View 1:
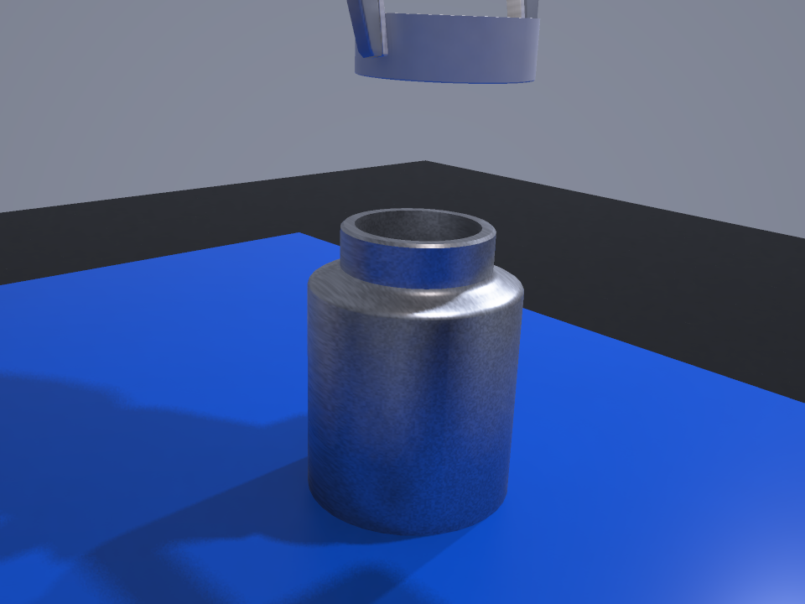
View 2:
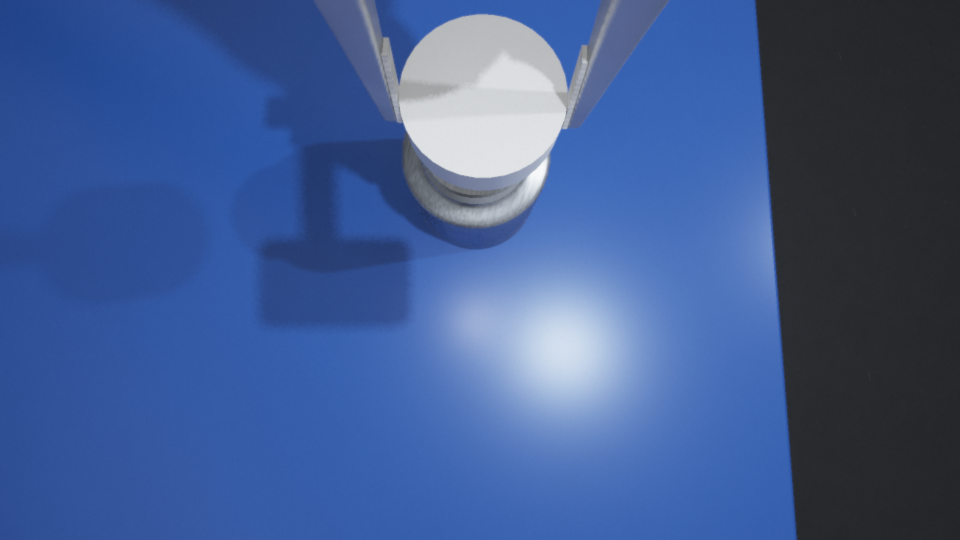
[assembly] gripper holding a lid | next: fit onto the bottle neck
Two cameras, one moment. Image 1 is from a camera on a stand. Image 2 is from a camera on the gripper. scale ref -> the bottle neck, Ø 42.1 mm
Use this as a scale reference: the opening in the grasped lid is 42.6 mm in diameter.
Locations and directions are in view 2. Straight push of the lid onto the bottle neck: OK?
Not yet. Move the lid 2.0 mm to the left and 5.4 mm away from the viewer. Then guide it straight on.
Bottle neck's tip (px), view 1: (418, 224)
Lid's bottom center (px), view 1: (444, 76)
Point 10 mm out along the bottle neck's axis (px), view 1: (419, 188)
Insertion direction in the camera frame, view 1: [-0.04, 0.95, 0.32]
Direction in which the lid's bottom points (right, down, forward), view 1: [-0.04, 0.95, 0.32]
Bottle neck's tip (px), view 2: (476, 141)
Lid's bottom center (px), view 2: (482, 115)
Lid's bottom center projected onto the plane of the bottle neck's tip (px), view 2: (481, 155)
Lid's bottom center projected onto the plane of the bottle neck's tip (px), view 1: (437, 227)
